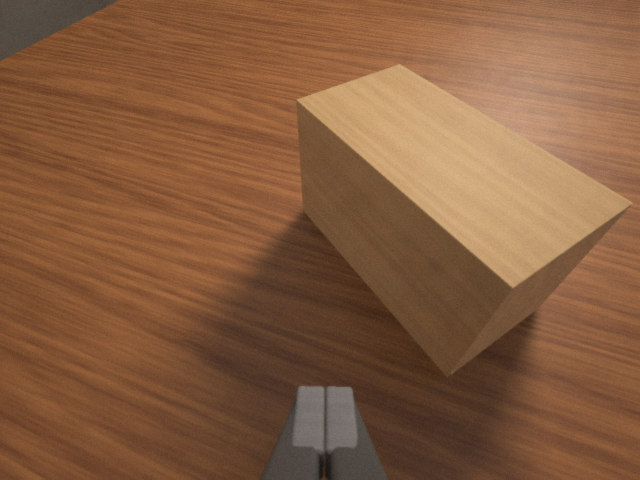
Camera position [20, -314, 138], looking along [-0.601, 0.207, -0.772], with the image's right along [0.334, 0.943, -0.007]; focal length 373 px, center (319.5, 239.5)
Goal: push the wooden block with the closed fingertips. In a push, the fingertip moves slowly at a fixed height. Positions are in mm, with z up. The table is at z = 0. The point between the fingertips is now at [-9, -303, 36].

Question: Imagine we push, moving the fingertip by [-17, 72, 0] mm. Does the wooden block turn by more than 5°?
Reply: Yes.
